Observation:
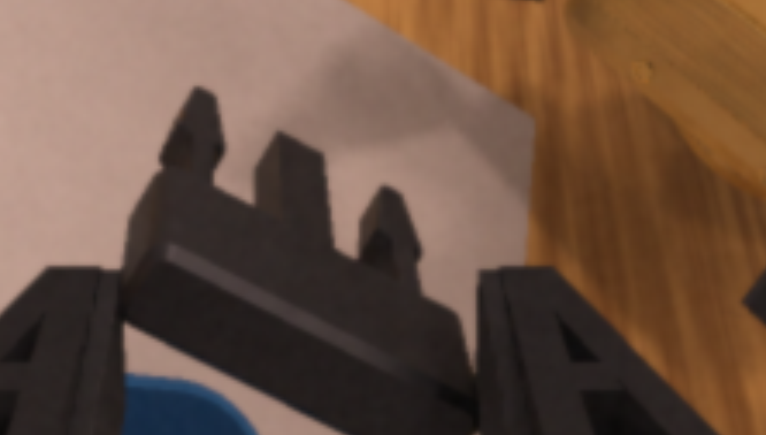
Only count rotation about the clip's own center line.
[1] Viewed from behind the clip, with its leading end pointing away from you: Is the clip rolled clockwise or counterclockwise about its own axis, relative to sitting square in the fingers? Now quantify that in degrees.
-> 29.9 degrees clockwise
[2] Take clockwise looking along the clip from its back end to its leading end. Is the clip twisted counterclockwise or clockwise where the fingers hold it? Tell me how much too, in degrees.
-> 29.9 degrees clockwise
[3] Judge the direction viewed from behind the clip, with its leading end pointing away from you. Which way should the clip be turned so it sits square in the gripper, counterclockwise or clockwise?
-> counterclockwise
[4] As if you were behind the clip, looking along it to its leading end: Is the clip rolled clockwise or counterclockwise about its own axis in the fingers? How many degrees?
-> 29.9 degrees clockwise
